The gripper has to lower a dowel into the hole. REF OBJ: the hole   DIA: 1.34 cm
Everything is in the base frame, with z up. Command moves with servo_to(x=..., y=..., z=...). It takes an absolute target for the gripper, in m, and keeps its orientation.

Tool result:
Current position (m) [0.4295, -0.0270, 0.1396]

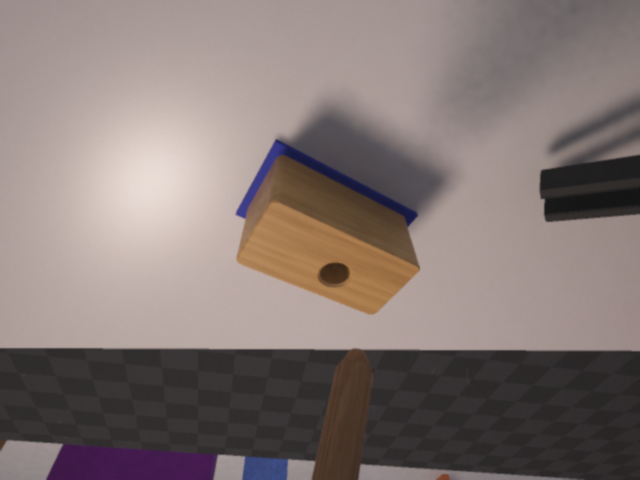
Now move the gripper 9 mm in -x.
servo_to(x=0.4205, y=-0.0270, z=0.1396)
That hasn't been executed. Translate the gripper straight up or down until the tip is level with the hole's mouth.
servo_to(x=0.4295, y=-0.0270, z=0.0987)
